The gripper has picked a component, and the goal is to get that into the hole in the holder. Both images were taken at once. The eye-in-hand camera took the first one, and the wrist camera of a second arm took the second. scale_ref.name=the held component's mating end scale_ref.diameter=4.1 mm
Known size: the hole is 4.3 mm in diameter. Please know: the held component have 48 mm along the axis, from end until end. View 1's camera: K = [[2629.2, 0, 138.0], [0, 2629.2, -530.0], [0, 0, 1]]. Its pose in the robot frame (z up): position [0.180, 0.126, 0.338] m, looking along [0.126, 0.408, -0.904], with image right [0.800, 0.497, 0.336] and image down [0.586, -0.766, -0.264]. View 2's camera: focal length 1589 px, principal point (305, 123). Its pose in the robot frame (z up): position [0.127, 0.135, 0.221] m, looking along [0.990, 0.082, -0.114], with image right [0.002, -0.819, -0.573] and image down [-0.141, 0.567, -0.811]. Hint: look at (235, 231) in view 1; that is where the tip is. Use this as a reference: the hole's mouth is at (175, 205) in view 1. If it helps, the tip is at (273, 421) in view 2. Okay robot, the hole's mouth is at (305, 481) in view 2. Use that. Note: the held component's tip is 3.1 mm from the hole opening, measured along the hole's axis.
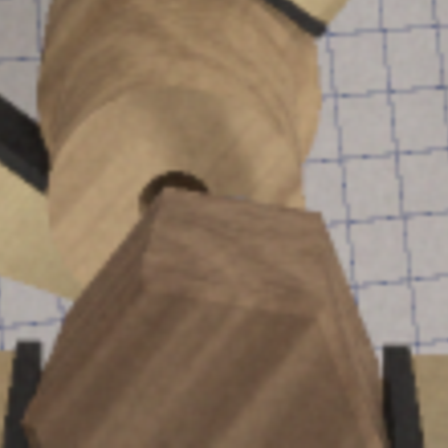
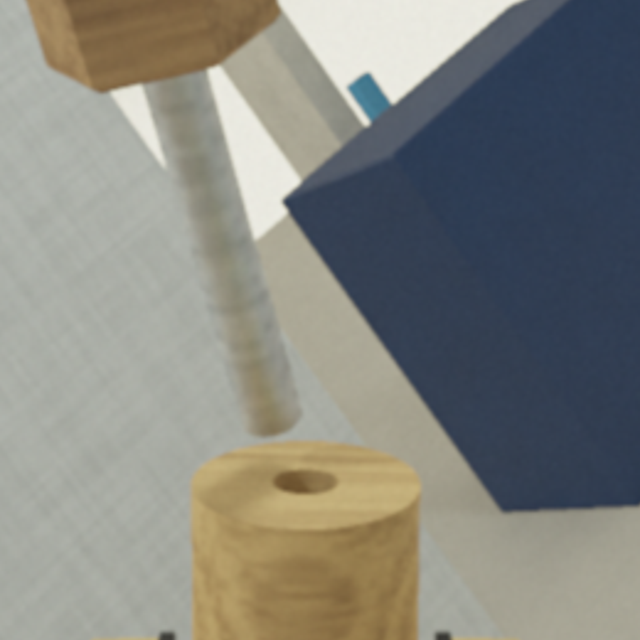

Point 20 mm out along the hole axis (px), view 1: (170, 398)
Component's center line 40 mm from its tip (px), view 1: (214, 404)
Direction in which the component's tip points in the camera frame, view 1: [0.06, 0.11, 0.99]
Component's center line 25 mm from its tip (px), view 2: (174, 76)
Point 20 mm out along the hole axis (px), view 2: (305, 178)
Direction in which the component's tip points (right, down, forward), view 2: [0.23, 0.90, 0.37]
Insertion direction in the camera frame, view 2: [0.00, 0.99, 0.16]
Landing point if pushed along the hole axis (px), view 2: (273, 466)
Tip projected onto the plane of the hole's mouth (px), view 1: (234, 205)
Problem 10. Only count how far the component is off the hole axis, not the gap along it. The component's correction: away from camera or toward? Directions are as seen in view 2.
Toward the camera.
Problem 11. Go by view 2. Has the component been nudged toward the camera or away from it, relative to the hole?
Away from it
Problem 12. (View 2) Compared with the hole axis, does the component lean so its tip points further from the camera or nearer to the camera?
Further
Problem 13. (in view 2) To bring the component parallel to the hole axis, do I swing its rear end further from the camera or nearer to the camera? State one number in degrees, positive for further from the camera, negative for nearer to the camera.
13
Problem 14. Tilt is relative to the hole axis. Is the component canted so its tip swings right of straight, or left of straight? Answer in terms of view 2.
Right
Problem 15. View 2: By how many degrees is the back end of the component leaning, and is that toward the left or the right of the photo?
14°, toward the left.
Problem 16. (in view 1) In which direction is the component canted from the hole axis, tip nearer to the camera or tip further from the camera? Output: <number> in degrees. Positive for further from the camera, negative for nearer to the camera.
18
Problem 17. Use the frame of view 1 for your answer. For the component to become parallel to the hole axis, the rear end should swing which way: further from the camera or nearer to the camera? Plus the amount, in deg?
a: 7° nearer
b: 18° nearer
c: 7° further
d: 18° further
d
